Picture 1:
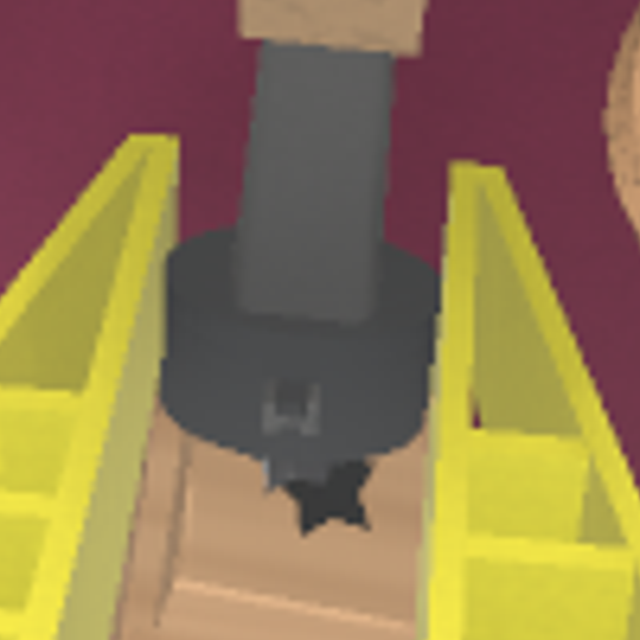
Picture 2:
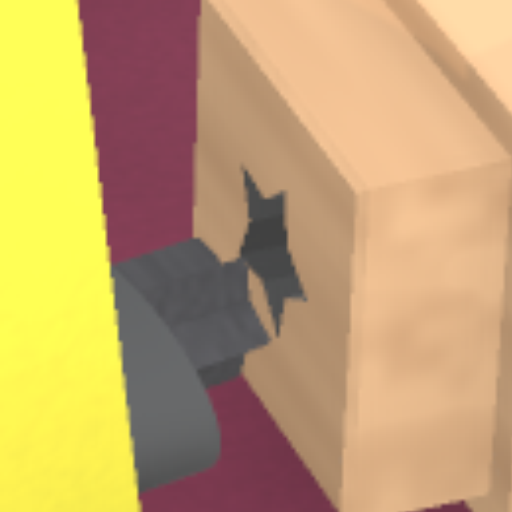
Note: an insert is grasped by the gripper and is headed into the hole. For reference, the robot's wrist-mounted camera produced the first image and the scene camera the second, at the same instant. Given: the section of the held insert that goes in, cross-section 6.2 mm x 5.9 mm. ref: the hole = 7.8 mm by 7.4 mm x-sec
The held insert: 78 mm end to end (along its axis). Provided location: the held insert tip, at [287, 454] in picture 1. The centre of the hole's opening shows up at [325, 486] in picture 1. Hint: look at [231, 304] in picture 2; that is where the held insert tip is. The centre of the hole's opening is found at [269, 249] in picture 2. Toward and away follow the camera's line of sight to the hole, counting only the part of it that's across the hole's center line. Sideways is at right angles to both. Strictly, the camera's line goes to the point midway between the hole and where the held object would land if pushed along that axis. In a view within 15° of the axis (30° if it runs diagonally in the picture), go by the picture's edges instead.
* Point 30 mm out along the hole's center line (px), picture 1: [449, 237]

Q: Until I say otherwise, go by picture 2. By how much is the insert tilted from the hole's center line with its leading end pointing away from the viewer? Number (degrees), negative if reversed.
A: 8

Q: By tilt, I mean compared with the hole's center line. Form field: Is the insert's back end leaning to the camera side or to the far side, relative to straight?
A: The back end leans 8° to the camera side.

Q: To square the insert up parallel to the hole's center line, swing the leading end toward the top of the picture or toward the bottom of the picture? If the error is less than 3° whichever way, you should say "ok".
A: Down
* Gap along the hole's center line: 3.1 mm
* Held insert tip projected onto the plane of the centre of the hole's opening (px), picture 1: [276, 478]
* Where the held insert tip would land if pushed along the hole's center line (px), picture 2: [299, 289]

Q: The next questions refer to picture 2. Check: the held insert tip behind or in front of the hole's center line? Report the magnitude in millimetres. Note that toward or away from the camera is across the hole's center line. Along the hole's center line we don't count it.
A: 2.6 mm in front

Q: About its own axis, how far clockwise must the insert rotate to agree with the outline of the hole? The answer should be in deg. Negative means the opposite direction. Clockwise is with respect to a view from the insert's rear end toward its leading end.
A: 0
